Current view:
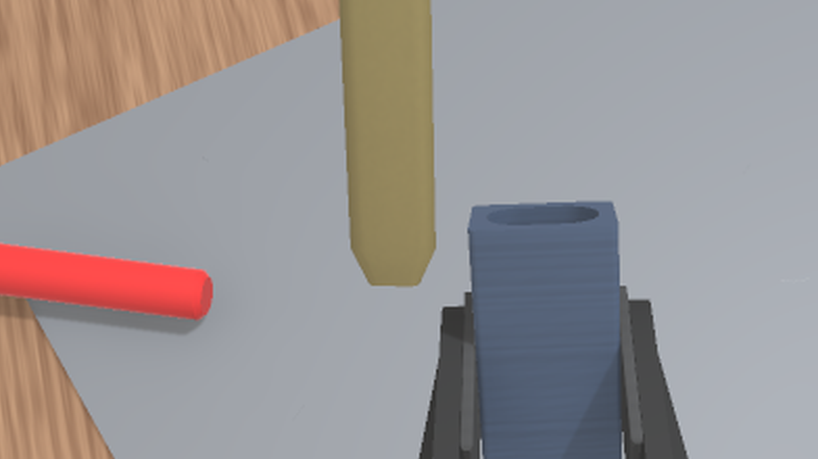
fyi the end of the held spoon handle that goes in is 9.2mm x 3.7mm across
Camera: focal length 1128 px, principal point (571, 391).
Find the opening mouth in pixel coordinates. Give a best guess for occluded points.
(542, 215)
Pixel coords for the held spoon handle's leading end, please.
(394, 283)
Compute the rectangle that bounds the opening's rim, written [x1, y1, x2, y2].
[486, 205, 599, 225]
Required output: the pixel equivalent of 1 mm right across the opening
7.4
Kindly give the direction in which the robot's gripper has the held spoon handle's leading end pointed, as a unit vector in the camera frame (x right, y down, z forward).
[-0.02, 0.93, 0.36]
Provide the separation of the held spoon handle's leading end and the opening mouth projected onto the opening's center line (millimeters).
0.5
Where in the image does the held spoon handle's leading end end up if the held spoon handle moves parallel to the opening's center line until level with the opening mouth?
(394, 288)
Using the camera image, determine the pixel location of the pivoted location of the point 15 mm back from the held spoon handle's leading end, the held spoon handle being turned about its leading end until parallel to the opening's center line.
(381, 146)
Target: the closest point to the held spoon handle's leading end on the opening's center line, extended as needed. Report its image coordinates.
(542, 211)
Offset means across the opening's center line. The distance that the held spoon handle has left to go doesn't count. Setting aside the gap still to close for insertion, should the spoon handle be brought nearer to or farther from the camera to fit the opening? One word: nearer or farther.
farther
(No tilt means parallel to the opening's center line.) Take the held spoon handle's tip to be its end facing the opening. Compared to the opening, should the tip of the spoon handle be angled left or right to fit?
Right.
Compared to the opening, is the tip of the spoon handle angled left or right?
Left.
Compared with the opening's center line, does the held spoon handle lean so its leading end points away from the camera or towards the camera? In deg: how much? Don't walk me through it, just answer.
1.6° towards
